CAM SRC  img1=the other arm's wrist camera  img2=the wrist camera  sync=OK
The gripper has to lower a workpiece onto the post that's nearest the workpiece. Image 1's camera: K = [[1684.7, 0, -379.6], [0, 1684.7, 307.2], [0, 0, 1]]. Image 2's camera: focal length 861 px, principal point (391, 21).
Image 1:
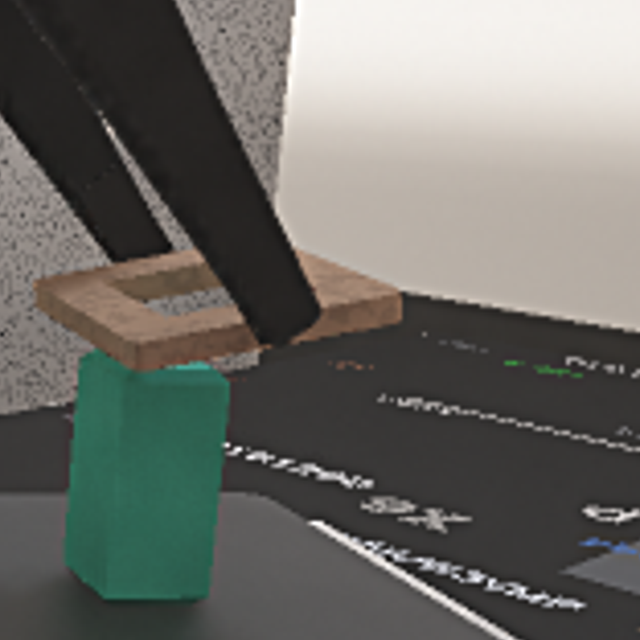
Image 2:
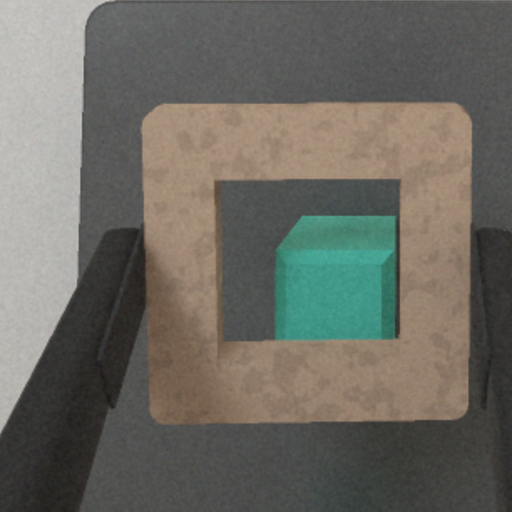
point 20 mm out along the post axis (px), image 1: (164, 248)
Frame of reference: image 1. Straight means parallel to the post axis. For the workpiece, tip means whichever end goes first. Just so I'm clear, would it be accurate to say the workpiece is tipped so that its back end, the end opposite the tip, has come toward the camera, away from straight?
Yes
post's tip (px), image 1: (154, 358)
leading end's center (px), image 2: (311, 255)
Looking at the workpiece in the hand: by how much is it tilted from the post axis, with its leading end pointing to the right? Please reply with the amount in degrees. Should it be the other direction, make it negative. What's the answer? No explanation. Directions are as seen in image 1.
9
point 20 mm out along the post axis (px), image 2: (322, 350)
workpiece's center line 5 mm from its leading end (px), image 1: (205, 287)
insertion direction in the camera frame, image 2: [0.01, 0.08, 1.00]
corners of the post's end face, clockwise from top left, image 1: (95, 349), (176, 349), (215, 368), (131, 368)
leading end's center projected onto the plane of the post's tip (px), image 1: (202, 355)
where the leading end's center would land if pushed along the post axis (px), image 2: (315, 246)
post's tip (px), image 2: (333, 313)
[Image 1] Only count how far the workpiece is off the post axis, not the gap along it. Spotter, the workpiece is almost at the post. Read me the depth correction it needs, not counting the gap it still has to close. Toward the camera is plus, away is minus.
+7 mm
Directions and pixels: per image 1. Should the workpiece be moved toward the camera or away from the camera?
toward the camera
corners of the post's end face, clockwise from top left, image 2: (286, 264), (381, 264), (381, 363), (285, 362)
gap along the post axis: 8 mm
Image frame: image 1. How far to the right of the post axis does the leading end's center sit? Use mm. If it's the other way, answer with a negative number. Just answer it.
8
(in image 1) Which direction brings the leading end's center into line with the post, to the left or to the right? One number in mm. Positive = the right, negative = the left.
-8
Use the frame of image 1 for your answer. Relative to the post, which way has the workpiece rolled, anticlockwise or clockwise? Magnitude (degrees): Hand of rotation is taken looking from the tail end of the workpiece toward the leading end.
0°
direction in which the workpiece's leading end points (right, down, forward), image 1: [0.15, 0.95, 0.25]
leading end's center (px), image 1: (206, 313)
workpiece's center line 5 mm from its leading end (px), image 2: (309, 268)
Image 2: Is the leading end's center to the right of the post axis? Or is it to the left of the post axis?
left
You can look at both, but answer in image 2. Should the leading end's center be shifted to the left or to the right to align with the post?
right
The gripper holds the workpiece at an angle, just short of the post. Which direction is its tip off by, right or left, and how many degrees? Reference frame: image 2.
Left, 2 degrees
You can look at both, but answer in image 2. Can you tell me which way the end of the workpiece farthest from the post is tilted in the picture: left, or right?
Right
